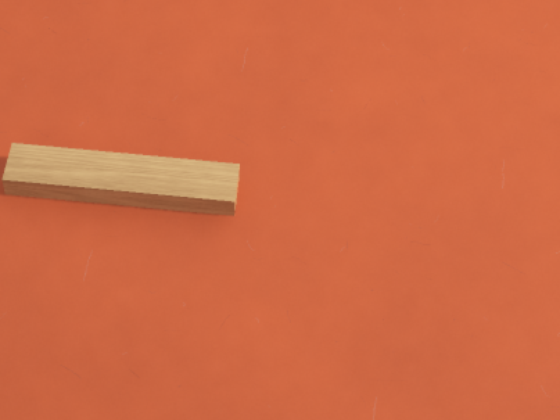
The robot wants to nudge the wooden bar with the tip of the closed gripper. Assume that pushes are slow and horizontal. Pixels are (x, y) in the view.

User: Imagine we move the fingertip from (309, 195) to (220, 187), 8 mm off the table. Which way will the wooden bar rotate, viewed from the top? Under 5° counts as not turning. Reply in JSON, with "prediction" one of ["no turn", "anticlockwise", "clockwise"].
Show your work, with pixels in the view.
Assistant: In the view, it goes mostly left.
The center of mass is at (122, 179).
The push's line passes through the center of mass.
Pushing left, through the center of mass, slides it with almost no turn.
Answer: {"prediction": "no turn"}
